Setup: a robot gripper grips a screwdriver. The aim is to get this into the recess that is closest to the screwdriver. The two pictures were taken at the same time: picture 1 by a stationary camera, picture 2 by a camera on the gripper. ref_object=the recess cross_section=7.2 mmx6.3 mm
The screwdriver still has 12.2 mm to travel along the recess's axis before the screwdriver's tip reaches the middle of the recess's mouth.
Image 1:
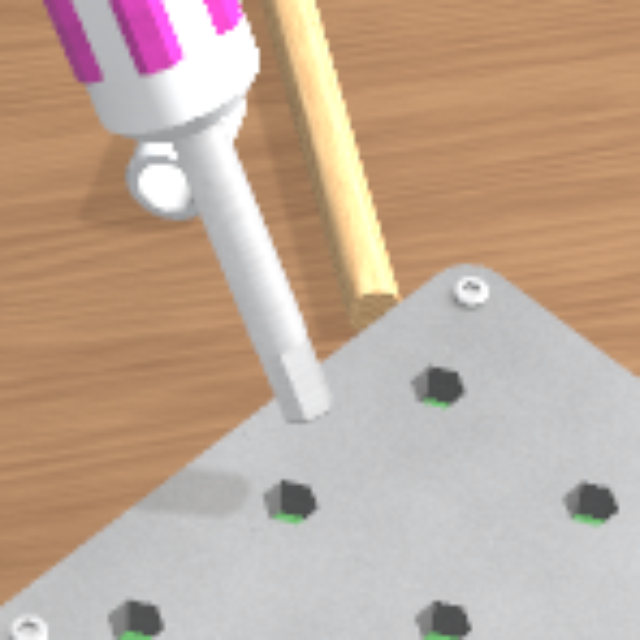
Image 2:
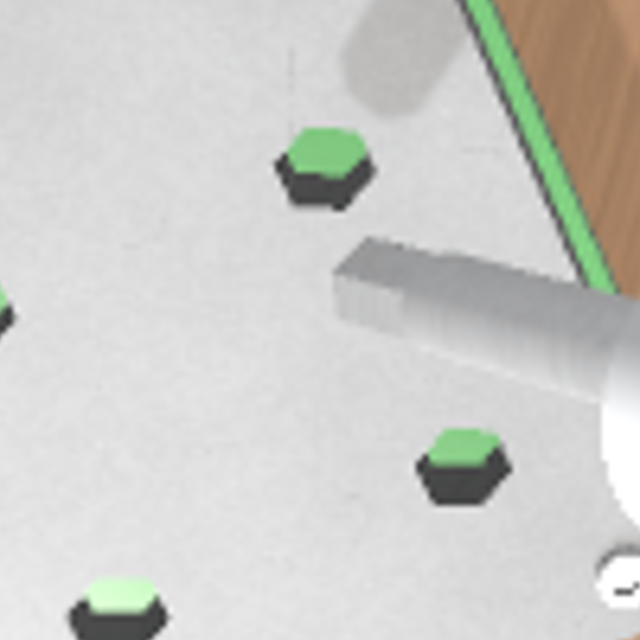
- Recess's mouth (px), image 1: (290, 502)
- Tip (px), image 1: (309, 411)
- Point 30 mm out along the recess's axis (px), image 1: (301, 339)
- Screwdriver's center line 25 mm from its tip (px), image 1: (237, 233)
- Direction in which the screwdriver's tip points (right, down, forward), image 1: [0.35, 0.75, 0.56]
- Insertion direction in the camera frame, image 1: [-0.04, 0.51, 0.86]
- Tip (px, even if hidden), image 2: (369, 281)
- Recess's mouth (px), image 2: (325, 168)
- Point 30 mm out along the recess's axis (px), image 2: (318, 355)
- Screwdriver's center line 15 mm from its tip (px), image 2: (485, 314)
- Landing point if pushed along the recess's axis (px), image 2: (369, 209)
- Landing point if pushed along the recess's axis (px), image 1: (305, 476)

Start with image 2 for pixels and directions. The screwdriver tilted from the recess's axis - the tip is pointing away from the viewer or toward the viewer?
Away

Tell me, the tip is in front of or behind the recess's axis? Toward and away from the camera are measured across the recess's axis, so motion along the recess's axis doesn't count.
Behind

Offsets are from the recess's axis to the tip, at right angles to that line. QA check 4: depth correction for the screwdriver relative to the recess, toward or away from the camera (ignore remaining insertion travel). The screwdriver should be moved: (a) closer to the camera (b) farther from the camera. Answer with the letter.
a

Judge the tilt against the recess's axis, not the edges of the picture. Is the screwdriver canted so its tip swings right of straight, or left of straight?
Left

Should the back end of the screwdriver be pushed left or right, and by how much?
Left, 29°

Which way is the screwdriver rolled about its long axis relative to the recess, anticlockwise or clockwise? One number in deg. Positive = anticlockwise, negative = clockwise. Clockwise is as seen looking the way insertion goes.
-16

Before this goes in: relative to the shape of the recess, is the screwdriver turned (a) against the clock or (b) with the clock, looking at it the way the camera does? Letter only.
b

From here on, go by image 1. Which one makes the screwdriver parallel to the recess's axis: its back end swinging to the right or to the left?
Right

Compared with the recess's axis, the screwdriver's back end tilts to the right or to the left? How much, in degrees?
24 deg left
